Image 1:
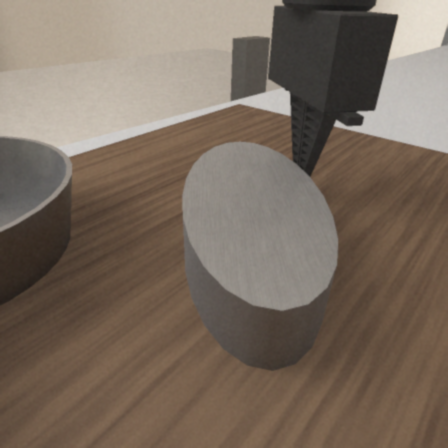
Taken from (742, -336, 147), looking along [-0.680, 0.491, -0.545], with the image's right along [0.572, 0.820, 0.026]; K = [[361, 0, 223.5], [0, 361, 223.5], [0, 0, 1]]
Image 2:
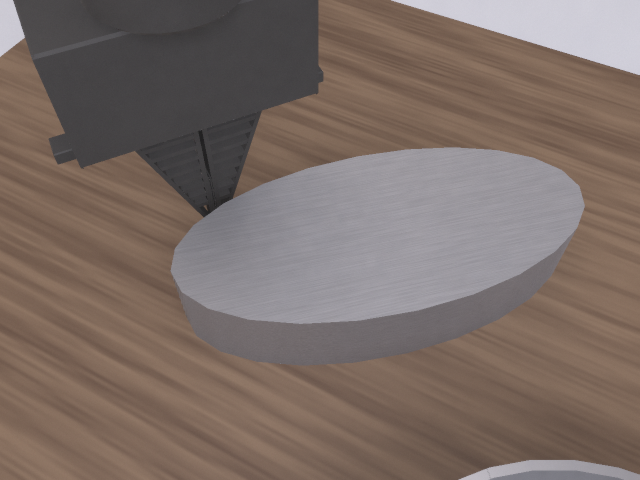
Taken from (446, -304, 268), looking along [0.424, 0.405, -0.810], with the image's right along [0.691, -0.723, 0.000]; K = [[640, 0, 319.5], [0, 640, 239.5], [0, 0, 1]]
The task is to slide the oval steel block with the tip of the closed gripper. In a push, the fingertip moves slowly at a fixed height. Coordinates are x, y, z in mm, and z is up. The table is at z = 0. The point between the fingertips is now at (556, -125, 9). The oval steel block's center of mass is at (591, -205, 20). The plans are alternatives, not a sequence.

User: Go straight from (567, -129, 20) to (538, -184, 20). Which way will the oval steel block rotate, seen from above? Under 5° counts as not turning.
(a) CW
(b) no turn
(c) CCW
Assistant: c

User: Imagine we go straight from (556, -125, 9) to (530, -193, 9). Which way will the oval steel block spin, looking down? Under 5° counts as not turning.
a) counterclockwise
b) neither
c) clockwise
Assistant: a

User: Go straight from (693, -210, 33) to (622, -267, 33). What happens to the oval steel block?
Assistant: It slides, and turns clockwise by about 30° (seen from above).

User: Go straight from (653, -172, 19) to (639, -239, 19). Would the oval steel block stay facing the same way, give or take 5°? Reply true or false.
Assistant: false

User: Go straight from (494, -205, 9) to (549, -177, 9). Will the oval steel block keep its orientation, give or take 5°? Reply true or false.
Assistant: false

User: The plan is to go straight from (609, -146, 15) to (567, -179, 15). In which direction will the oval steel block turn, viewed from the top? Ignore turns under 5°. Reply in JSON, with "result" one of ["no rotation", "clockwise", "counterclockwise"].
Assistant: {"result": "counterclockwise"}

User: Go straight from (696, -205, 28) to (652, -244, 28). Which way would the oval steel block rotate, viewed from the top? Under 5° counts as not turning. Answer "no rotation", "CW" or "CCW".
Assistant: CW

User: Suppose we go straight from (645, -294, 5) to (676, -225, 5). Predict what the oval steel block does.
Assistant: It slides, and turns counterclockwise by about 25° (seen from above).

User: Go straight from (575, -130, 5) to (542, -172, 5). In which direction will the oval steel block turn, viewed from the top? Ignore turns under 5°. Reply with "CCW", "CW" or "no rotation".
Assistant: CCW

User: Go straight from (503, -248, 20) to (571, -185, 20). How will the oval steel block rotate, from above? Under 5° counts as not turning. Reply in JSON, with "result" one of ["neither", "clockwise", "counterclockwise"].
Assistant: {"result": "clockwise"}

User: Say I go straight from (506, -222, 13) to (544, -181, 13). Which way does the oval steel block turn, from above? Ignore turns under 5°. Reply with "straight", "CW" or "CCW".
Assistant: CW
